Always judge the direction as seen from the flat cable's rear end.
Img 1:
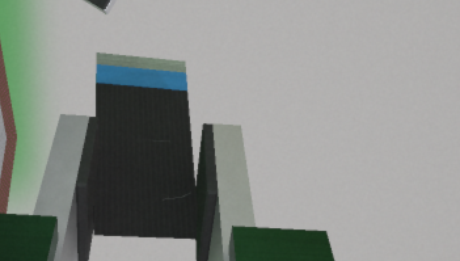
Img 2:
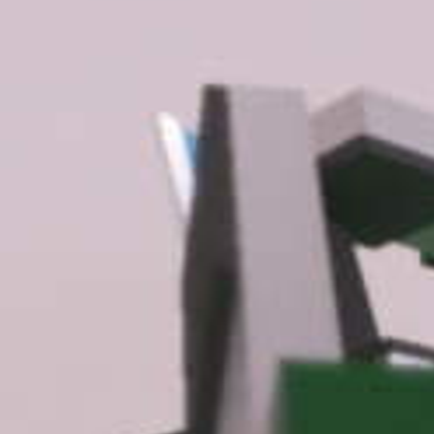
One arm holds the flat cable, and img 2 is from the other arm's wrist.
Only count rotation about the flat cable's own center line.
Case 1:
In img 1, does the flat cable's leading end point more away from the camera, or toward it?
Away
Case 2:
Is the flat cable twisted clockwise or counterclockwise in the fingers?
Clockwise
